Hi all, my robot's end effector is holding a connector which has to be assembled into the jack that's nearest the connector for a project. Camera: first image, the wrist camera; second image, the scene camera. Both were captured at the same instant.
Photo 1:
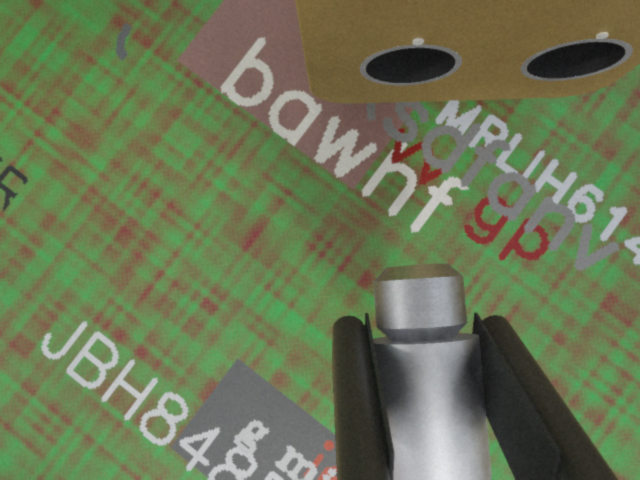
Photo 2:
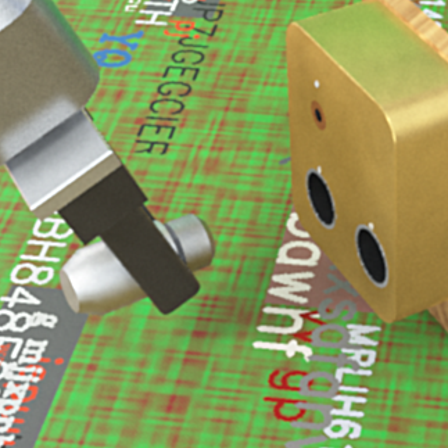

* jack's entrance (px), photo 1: [410, 66]
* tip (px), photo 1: [416, 265]
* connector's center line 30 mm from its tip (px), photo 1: [429, 422]
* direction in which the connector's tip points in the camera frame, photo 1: [-0.06, -0.99, 0.09]
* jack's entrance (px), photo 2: [320, 198]
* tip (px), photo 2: [206, 237]
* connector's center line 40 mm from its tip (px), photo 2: [89, 283]
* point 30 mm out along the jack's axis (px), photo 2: [237, 228]
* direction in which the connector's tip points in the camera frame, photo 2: [0.84, -0.30, 0.45]
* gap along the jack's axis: 41 mm
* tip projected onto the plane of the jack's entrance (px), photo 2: [320, 196]
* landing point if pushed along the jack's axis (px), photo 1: [410, 65]

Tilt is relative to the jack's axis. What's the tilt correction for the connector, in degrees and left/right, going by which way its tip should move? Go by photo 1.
3° right

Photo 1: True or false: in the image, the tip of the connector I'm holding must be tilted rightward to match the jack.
True
